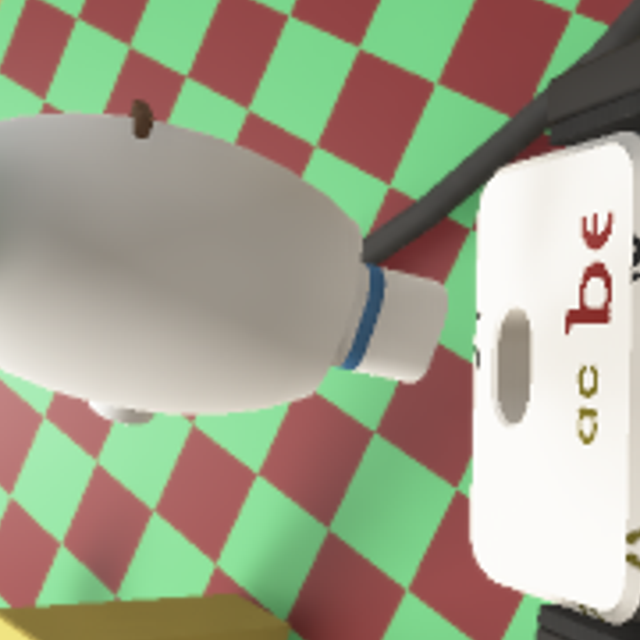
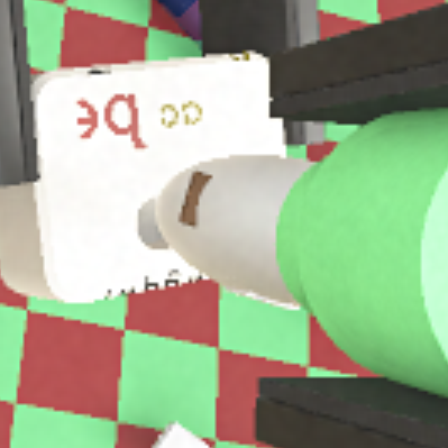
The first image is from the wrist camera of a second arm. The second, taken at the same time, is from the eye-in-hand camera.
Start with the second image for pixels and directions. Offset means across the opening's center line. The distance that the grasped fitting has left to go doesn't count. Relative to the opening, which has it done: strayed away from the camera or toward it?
toward
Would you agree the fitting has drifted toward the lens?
Yes
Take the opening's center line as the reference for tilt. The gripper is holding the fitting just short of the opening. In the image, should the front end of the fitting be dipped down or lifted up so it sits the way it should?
down
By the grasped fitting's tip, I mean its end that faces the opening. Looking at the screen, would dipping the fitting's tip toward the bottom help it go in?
Yes
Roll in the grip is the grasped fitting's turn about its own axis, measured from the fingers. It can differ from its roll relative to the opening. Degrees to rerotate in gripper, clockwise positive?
-14.1°
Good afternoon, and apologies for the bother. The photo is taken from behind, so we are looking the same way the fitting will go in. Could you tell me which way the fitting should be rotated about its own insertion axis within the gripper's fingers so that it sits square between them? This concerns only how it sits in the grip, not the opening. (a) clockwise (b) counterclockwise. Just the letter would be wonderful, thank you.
b
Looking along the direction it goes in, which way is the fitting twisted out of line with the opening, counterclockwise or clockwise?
It's twisted 24.2° clockwise out of line.
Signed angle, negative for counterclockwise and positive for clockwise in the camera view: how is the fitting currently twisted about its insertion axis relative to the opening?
24.2°
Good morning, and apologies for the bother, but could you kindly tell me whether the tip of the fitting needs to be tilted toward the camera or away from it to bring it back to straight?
Toward
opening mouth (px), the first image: [510, 365]
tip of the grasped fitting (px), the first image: [427, 333]
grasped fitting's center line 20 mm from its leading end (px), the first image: [215, 285]
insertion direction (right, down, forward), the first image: [0.94, 0.03, 0.35]
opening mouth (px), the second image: [172, 221]
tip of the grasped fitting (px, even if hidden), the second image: [189, 219]
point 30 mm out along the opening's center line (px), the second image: [308, 228]
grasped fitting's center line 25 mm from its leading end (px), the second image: [276, 229]
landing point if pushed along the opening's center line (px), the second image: [154, 218]
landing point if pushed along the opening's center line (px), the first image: [515, 336]
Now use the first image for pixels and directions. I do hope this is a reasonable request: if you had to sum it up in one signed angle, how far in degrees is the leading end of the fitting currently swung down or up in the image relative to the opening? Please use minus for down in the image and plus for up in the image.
-9.8°
